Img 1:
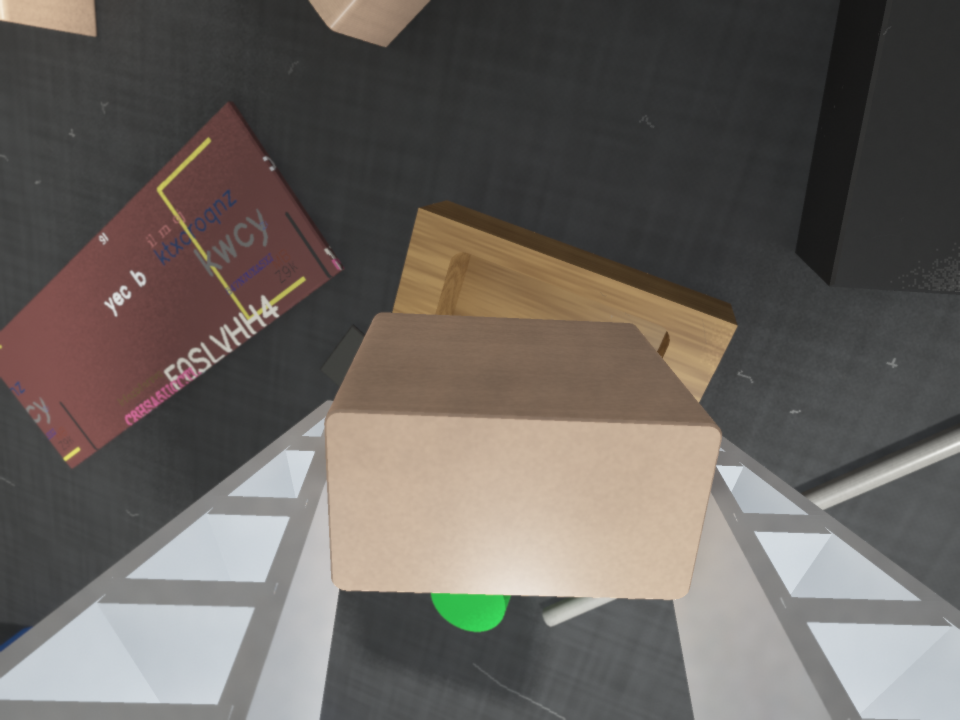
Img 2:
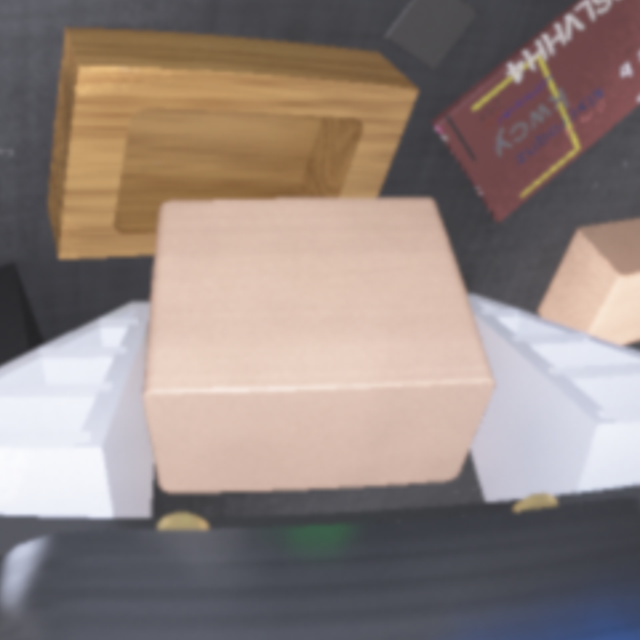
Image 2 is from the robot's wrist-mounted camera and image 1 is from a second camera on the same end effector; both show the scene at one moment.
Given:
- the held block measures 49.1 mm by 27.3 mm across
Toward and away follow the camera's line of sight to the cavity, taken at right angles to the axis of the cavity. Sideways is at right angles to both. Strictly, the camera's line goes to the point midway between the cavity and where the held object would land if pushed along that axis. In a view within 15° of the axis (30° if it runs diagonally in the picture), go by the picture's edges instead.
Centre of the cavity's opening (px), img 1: (539, 348)
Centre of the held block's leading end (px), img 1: (502, 385)
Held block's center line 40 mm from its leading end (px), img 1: (517, 506)
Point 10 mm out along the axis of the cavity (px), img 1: (529, 362)
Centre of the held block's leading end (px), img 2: (296, 256)
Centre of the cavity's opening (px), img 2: (241, 174)
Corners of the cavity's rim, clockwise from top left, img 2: (131, 107), (367, 118), (327, 229), (111, 235)
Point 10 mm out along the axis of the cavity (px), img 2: (257, 202)
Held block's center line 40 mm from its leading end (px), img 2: (317, 436)
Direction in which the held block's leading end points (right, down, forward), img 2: [-0.02, -0.70, 0.71]
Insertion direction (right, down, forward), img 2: [-0.33, -0.67, 0.67]
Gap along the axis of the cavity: 0.027 m
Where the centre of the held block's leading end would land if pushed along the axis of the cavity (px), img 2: (248, 176)
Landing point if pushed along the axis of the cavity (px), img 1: (532, 343)
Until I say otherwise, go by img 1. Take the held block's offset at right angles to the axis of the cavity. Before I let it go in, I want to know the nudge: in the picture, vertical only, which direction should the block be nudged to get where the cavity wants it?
Down
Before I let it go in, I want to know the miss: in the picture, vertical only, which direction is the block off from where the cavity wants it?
Up
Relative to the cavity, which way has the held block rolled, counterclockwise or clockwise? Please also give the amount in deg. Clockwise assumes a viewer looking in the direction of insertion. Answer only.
Counterclockwise, 14°
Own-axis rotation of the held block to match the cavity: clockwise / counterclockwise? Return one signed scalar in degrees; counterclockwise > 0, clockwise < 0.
-14
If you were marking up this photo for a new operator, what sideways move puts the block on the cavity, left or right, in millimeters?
Right, 2 mm
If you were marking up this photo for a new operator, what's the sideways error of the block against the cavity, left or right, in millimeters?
Left, 2 mm
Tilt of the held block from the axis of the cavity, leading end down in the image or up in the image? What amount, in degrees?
Up, 1°
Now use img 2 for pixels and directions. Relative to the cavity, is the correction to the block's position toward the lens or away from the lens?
Toward the lens
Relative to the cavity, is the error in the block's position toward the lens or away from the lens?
Away from the lens
